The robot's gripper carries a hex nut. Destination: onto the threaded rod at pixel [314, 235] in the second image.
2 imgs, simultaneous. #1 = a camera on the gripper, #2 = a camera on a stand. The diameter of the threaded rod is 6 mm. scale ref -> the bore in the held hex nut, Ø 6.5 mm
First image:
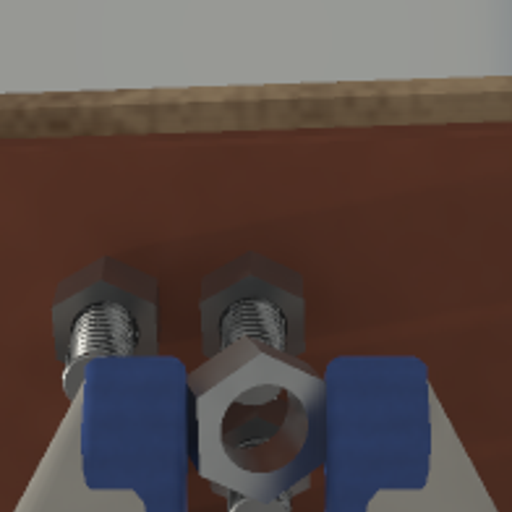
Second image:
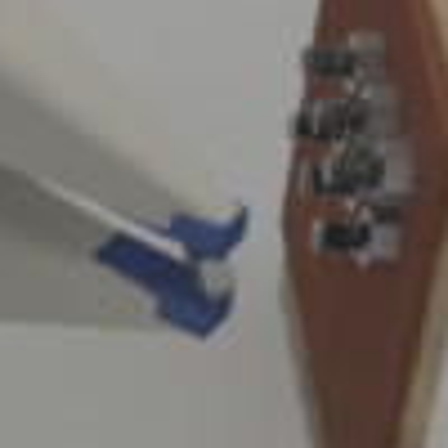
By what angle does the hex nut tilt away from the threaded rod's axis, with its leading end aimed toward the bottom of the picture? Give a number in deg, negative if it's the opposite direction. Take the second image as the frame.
-21
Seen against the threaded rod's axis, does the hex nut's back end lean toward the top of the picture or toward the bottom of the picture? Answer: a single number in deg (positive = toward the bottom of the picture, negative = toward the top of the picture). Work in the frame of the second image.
21
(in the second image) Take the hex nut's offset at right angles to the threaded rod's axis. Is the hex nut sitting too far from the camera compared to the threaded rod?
No
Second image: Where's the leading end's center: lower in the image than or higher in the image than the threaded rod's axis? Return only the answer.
lower
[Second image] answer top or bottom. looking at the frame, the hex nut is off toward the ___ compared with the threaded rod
bottom
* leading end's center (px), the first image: (246, 405)
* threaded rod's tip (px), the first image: (252, 378)
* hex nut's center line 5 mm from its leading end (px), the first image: (264, 428)
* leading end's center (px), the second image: (224, 263)
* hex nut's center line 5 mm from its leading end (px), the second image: (196, 273)
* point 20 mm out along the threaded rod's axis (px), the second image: (195, 232)
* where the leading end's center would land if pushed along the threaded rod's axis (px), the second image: (321, 266)
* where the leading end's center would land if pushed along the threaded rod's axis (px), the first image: (248, 296)
